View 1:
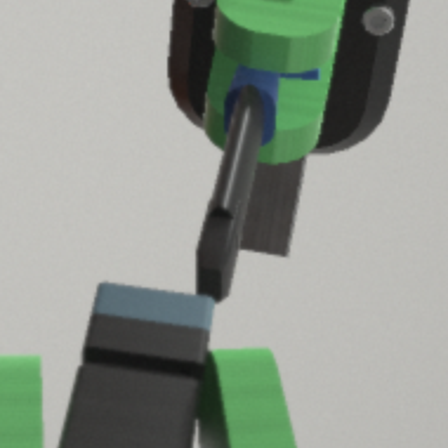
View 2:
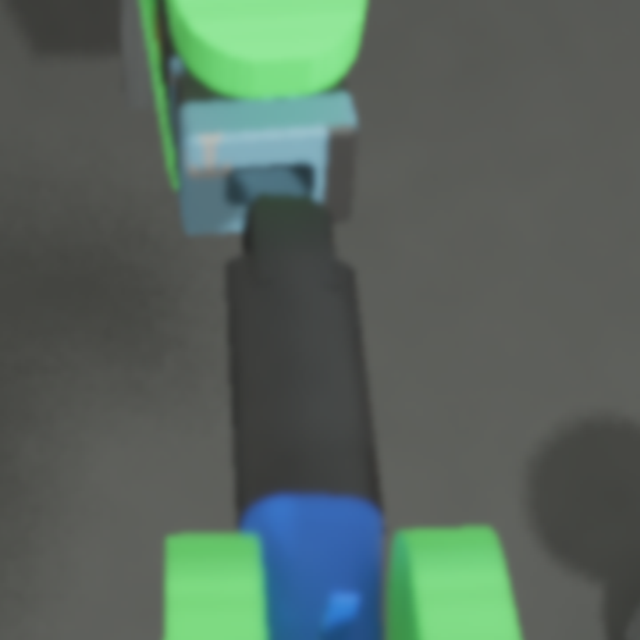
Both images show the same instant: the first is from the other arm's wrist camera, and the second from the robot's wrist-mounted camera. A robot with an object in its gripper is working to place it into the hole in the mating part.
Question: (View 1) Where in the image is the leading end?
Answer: x=209, y=286

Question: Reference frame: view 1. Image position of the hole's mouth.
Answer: x=152, y=334

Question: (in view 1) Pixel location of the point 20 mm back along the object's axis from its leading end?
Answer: x=240, y=156

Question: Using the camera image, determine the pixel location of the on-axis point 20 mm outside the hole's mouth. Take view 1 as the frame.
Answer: x=181, y=176

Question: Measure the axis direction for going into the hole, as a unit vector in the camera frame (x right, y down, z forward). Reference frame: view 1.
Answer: [-0.22, 0.57, -0.79]

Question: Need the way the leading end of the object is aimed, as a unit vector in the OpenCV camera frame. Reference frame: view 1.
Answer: [-0.28, 0.48, -0.83]

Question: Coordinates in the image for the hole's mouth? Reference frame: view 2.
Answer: x=270, y=184

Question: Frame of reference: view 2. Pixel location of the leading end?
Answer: x=285, y=206

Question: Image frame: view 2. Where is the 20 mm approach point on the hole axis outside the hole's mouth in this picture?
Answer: x=316, y=404

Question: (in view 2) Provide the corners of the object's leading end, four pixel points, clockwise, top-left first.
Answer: x=257, y=192, x=317, y=196, x=312, y=221, x=252, y=217

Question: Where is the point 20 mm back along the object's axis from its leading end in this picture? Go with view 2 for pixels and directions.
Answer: x=303, y=432

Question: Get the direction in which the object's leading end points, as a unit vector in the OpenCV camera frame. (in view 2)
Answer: [-0.02, -0.58, 0.81]

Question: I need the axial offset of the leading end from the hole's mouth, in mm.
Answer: 6.5

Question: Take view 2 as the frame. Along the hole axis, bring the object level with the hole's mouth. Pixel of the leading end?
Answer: x=270, y=141

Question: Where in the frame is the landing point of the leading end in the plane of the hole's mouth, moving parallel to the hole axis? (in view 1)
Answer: x=201, y=342

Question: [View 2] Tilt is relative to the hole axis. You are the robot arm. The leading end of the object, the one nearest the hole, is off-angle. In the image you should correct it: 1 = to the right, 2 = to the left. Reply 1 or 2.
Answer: 2

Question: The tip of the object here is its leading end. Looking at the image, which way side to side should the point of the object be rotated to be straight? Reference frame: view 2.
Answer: Left

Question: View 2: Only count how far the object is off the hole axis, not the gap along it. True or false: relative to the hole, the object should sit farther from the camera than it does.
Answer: True

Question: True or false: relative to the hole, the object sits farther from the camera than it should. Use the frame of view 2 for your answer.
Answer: False

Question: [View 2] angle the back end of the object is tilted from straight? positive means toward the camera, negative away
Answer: +5°

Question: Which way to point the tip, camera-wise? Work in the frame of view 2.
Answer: Toward the camera.

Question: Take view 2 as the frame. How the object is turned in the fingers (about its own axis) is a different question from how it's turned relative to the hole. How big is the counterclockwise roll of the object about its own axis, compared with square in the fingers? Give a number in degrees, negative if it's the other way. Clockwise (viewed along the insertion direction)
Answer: -6

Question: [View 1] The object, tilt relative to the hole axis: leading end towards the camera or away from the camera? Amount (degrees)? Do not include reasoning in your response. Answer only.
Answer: 5 degrees towards

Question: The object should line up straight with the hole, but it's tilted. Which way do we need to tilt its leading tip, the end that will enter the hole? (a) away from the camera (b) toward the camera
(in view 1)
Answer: a
